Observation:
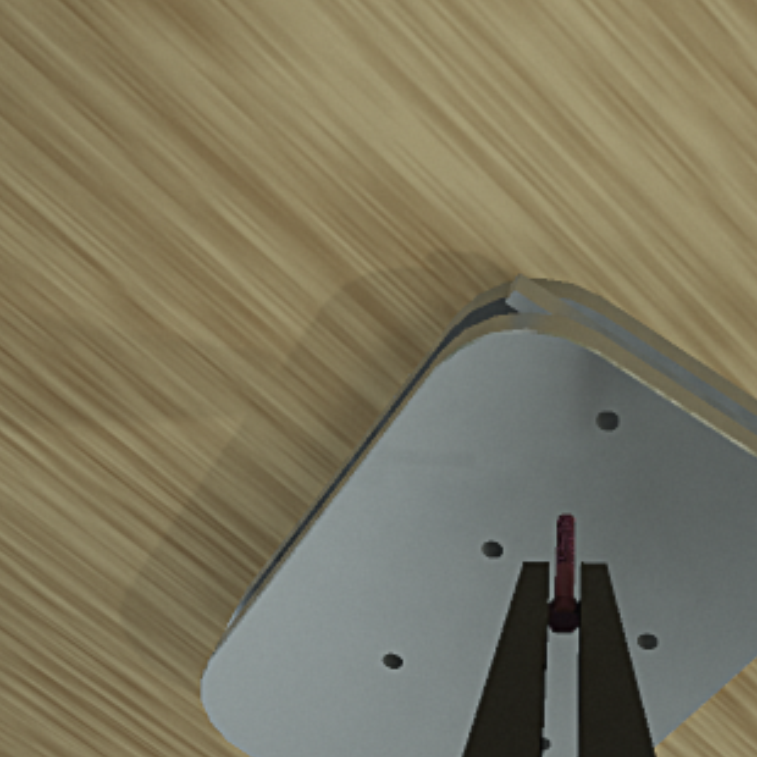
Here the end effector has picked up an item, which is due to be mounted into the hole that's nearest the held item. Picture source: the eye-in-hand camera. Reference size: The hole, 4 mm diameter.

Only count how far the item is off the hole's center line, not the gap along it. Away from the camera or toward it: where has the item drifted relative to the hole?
Away from it
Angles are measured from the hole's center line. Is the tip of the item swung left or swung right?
It's swung left.
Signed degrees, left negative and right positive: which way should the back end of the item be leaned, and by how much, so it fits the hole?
-4°
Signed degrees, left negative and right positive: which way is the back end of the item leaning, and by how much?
+4°
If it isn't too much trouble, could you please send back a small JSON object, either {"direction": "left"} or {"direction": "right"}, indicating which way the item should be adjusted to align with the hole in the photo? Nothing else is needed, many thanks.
{"direction": "right"}
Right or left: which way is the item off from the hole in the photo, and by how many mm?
Left, 5.1 mm
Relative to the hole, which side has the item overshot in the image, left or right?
Left
